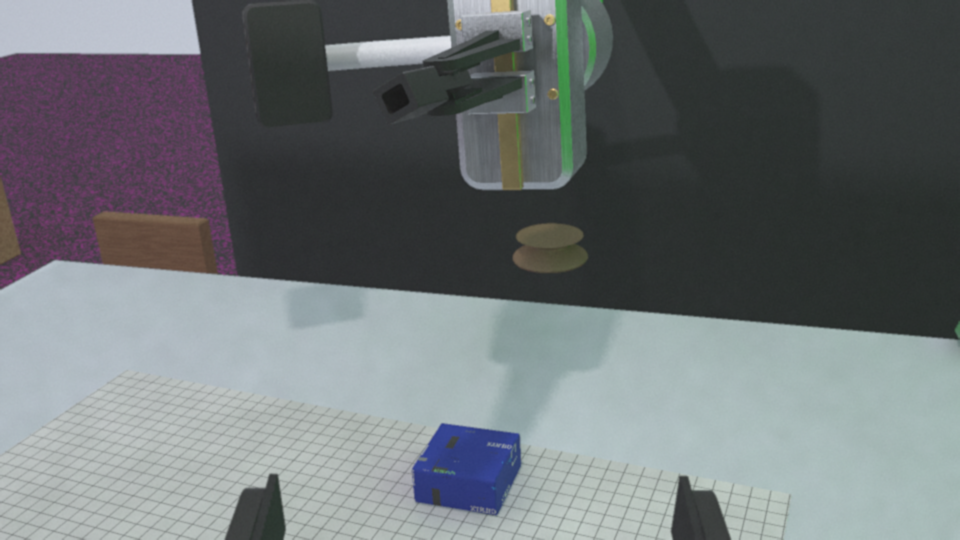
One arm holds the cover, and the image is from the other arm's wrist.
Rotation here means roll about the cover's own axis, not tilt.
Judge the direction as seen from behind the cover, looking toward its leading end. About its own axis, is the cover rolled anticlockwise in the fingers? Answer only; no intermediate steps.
No
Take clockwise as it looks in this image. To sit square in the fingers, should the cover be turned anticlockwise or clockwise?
Clockwise
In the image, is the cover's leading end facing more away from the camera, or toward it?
Toward
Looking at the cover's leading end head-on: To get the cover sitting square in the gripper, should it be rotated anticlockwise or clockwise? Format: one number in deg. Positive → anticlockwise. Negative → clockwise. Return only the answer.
-25
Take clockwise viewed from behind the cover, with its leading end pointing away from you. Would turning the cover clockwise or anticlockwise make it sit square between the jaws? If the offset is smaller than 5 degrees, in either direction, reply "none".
Anticlockwise
